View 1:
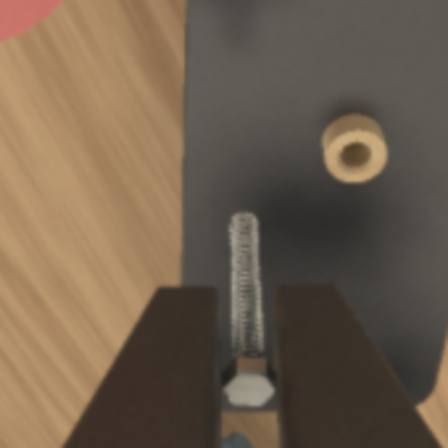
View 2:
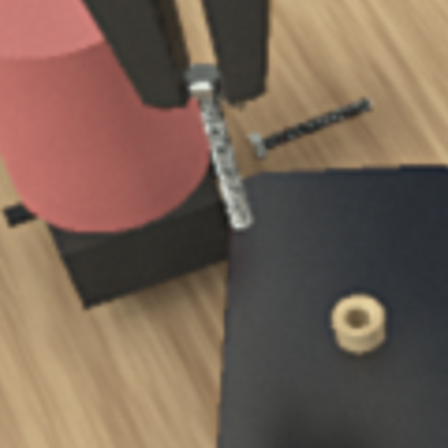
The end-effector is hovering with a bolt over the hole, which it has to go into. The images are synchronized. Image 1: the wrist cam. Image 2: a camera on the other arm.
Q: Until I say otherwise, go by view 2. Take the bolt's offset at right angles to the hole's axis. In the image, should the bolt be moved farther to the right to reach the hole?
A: Yes

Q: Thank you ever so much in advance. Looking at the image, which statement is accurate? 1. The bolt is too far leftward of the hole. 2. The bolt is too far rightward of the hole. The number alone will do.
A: 1

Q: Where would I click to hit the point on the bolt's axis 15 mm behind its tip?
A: (220, 143)

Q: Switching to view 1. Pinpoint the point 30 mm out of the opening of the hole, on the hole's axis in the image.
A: (387, 306)

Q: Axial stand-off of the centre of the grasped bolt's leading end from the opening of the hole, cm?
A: 1.9 cm

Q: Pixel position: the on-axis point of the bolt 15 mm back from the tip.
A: (246, 308)

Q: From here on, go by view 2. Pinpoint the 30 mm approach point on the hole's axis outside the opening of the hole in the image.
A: (333, 175)

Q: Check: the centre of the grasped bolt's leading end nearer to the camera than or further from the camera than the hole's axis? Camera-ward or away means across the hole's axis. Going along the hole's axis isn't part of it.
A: Further

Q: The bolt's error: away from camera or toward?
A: Away from the camera.

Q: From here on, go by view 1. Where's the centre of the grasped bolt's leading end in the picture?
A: (243, 221)

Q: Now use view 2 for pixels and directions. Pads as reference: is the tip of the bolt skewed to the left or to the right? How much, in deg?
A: 0 deg

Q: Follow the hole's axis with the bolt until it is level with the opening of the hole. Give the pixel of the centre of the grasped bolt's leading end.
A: (264, 305)

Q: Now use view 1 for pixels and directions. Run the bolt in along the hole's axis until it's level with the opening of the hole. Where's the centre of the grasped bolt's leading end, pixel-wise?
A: (241, 134)

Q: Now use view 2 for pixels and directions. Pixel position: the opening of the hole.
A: (357, 315)

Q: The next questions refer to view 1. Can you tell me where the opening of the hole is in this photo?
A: (356, 156)

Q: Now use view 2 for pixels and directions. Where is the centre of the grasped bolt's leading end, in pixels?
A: (241, 222)

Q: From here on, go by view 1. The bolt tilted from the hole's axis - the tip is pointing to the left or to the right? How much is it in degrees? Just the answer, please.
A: 0 deg
